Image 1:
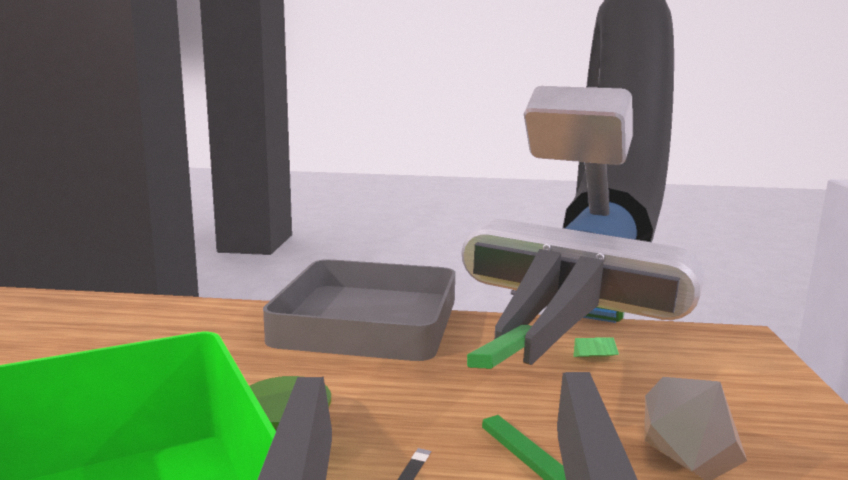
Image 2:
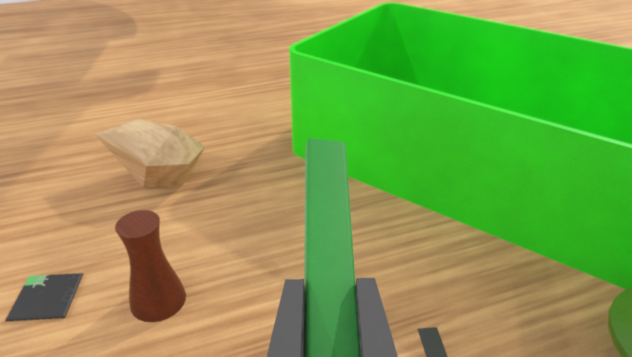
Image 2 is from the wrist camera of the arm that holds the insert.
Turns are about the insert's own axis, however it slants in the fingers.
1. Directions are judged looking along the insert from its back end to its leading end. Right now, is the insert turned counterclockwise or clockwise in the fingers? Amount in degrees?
11 degrees clockwise

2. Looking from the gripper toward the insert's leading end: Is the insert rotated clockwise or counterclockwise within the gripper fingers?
clockwise

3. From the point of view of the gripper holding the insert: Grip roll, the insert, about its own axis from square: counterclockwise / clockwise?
clockwise

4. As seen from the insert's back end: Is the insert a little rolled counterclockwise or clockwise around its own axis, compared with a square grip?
clockwise
